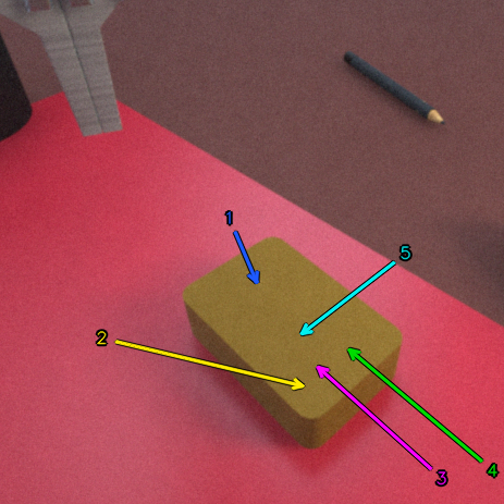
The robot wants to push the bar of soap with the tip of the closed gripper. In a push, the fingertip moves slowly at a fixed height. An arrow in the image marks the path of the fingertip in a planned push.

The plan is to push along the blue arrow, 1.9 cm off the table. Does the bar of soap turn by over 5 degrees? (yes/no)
no
